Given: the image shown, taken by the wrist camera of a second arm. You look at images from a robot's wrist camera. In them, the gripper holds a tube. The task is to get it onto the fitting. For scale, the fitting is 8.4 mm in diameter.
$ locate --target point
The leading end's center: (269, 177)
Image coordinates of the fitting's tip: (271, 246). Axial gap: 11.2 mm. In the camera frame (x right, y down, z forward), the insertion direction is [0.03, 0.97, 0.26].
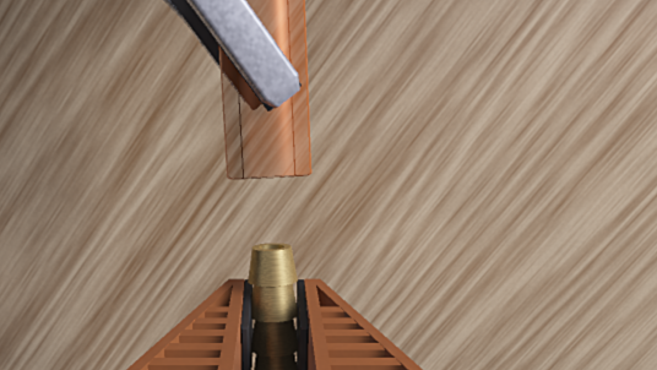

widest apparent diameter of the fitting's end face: 39 px
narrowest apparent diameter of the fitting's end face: 8 px
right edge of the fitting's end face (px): (291, 246)
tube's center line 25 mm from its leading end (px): (261, 18)
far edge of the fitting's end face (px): (271, 242)
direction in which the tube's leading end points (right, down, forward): [0.05, 0.98, 0.18]
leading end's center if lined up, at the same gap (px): (269, 179)
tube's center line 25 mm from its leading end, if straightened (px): (263, 16)
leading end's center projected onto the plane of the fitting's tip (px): (271, 243)

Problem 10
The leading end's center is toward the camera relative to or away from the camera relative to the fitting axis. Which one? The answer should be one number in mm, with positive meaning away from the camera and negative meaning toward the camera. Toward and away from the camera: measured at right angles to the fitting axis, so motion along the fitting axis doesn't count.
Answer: +2.9

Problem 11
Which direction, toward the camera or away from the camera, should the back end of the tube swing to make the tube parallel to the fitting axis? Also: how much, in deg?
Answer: toward, 5°

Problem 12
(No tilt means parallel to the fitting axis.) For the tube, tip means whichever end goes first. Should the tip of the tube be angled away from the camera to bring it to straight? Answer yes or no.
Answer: yes
